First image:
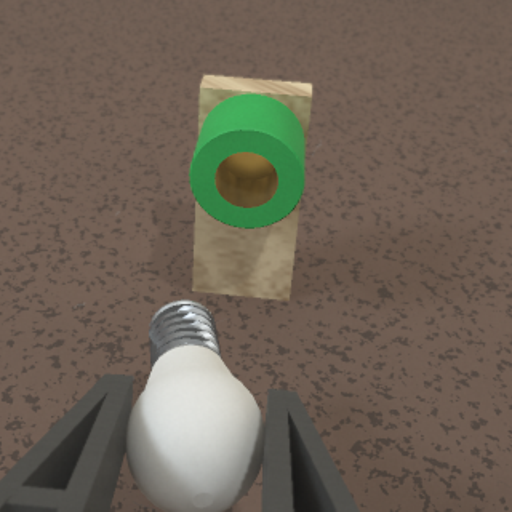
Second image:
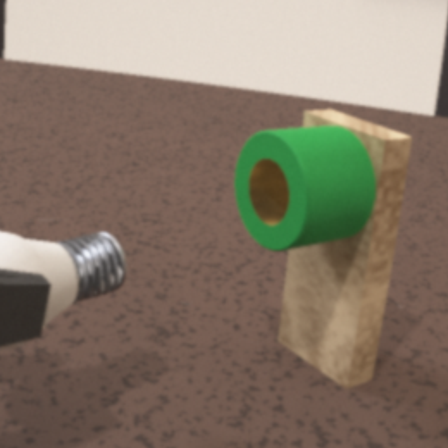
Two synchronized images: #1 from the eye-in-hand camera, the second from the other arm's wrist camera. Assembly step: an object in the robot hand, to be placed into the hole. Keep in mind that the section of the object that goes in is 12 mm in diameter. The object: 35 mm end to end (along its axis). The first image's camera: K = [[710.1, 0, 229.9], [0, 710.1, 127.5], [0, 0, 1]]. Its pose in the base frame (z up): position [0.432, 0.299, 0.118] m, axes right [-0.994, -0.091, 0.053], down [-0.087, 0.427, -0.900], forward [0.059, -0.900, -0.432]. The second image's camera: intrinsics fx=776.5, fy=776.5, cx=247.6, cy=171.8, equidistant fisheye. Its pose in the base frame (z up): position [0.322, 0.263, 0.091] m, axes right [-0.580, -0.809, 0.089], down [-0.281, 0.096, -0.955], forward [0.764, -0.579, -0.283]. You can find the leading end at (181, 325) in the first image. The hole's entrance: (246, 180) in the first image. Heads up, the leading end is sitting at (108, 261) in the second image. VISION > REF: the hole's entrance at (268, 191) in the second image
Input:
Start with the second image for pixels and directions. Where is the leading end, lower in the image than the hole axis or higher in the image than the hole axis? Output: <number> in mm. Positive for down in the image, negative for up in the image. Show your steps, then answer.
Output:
Leading end at (108, 261), hole at (268, 191)
Gap along the axis ≈ 30.4 mm
Pushed straight in, it lands at (238, 238)
Its miss has a component of 41.9 px down in the image
Scale that way ≈ 4.88 px/mm
Offset = 41.9 / 4.88 = 8.6 mm
So: 8.6
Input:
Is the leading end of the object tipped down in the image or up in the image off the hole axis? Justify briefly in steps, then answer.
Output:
Leading end at (108, 261)
10 mm back along its center line: (66, 272)
If it were straight, that would be at (60, 269)
The difference has a component of 4.1 px down in the image
At about 5.41 px/mm, that's 4.1 / 5.41 = 0.8 mm
Its rear end leans asin(0.8 / 10) = 5° that way, so its leading end points up in the image
So: Up
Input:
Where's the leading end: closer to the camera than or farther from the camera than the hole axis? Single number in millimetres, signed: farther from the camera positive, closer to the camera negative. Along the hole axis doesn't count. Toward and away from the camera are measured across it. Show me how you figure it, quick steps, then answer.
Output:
The second image: leading end at (108, 261), hole at (268, 191)
The first image: leading end at (181, 325), hole at (246, 180)
Let g be the gap along the axis, d the offset away from the second image's camera, and s the offset downward in the second image
s ≈ 8.6 mm
In the second image it looks 32.2 mm out along the axis: 0.8 g + 0.6 d - 0.02 s = 32.2
In the first image it looks -7.7 mm across the axis (right is positive): -0.88 d + 0.47 s = -7.7
Solving: g = 30.5 mm, d = 13.3 mm
So: 13.3
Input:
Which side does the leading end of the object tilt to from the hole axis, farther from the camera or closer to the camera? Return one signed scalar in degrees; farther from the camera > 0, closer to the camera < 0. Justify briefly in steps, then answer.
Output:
If it were straight, the object would be seen about 66° from end-on
It's seen about 53° from end-on
Its rear end leans 66 - 53 = 13° closer to the camera, so its leading end points farther from the camera
So: 13
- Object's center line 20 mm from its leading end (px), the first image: (192, 412)
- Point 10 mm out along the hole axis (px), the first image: (242, 205)
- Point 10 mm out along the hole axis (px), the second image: (226, 197)
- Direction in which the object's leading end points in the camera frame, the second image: [0.65, -0.14, 0.75]
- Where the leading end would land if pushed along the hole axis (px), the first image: (203, 230)
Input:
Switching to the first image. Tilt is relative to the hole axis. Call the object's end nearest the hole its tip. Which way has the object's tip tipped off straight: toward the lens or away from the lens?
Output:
Away from the lens, by 3°.
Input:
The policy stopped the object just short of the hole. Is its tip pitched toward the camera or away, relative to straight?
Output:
Its tip is pitched away from the camera.
